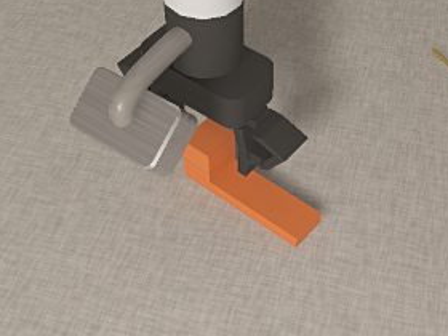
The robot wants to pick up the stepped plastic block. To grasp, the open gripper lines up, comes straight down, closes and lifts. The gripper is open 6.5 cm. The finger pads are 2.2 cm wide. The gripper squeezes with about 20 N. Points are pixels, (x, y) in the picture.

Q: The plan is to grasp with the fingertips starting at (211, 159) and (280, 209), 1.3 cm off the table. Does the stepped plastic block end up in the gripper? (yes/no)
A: no
